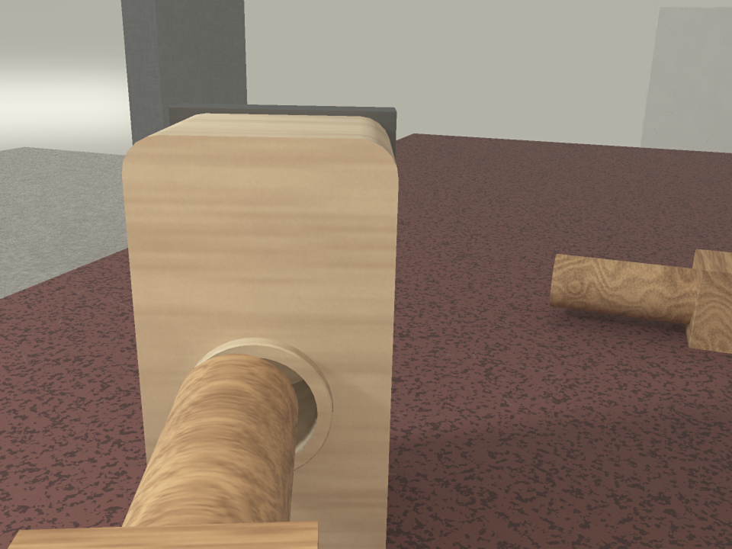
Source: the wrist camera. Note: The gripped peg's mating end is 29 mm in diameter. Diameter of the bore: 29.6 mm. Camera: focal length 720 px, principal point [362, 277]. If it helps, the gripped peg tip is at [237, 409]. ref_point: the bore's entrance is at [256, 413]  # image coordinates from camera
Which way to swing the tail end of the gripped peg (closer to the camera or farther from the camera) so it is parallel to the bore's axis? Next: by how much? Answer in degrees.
Farther, 1 degree
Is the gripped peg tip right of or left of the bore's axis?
Left
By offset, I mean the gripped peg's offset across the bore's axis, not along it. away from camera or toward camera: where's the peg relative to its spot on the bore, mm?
toward camera, 1 mm
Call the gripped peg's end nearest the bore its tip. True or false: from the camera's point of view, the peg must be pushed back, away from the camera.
True
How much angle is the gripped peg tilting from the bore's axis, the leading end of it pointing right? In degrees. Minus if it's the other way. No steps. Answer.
-3
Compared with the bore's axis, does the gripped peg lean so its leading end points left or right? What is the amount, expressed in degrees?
Left, 3 degrees
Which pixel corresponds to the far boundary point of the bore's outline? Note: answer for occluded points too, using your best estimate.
[240, 463]
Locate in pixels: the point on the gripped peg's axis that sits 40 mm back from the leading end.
[212, 513]
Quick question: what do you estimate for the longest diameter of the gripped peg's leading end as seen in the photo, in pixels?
122 px
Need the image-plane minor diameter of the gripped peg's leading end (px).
107 px
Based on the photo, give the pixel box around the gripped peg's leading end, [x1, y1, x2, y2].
[176, 354, 297, 461]
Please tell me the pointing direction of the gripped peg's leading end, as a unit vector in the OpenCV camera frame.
[-0.05, -0.31, 0.95]
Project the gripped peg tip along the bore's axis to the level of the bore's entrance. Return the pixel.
[239, 405]
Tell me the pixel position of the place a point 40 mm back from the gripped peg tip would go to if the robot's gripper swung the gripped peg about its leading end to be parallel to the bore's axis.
[202, 513]
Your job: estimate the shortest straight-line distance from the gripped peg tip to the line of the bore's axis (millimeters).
5 mm
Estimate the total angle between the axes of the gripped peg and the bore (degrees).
3 degrees
